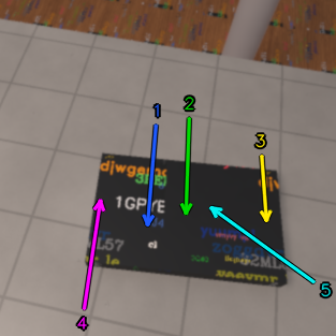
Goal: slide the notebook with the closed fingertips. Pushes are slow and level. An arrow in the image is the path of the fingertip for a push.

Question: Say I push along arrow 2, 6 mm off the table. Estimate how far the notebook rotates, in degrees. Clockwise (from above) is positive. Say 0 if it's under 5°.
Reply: 0
